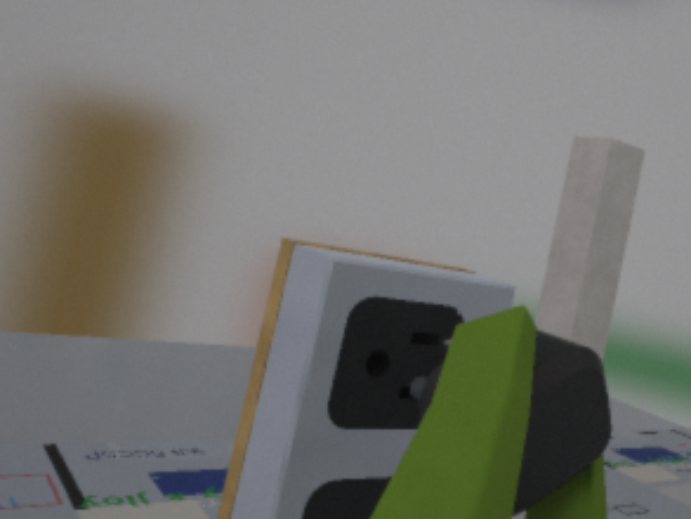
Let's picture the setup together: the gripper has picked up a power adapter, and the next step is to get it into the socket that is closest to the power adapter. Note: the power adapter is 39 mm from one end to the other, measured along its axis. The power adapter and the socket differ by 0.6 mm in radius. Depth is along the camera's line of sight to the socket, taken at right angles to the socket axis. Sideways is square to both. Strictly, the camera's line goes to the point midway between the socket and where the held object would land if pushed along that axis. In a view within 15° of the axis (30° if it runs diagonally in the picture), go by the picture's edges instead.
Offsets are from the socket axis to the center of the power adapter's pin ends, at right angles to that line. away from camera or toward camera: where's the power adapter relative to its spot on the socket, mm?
away from camera, 3.8 mm
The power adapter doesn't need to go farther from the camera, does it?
No, it doesn't.
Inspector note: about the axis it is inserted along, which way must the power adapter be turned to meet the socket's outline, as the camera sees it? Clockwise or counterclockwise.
clockwise
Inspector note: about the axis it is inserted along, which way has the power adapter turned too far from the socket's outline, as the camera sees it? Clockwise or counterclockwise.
counterclockwise
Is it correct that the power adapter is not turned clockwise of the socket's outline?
Yes
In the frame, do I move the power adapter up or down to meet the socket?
down
